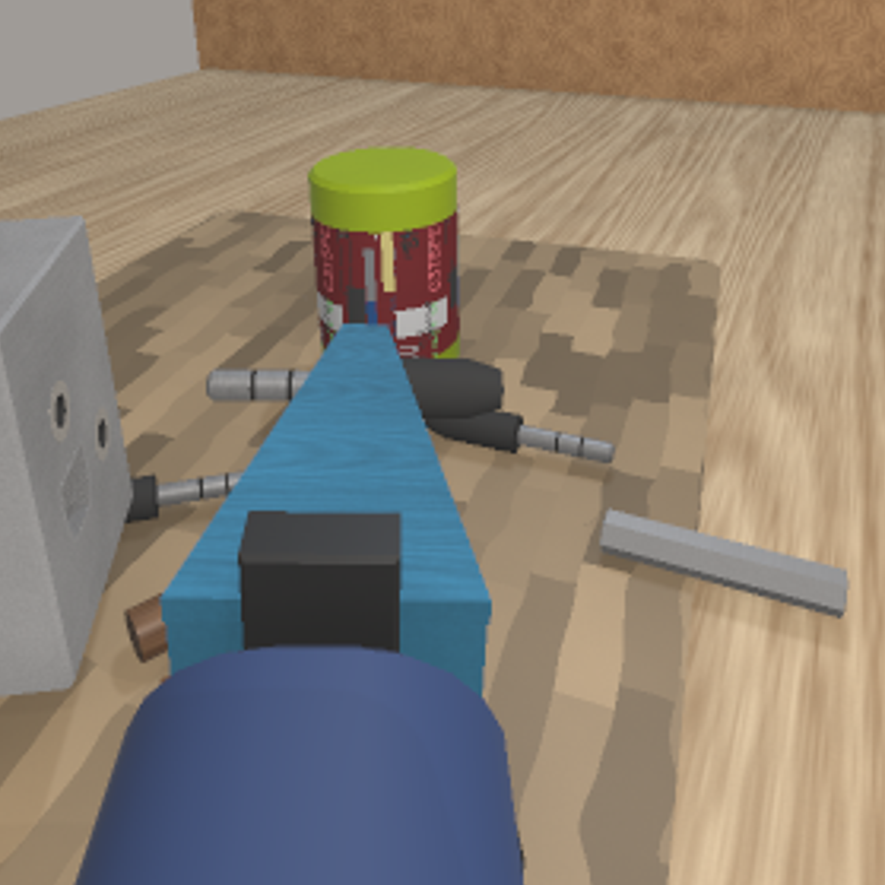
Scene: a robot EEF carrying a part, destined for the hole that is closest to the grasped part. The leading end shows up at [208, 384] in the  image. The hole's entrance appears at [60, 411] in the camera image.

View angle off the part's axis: 78°
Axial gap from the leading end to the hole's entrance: 30.1 mm
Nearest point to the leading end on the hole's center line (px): [210, 398]
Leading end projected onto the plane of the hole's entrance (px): [57, 397]
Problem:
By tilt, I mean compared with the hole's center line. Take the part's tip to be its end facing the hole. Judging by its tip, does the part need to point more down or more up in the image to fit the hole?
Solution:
down
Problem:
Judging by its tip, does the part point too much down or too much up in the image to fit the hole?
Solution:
up
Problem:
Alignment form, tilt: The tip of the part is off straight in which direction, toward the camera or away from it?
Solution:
The tip is off straight by 3° away from the camera.
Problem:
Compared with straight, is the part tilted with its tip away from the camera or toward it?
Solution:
It's tilted with its tip away from the camera.
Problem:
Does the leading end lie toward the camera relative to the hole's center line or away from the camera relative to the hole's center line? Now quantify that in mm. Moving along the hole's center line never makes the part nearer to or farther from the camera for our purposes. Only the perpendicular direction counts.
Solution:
Toward, 1.6 mm
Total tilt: 6°
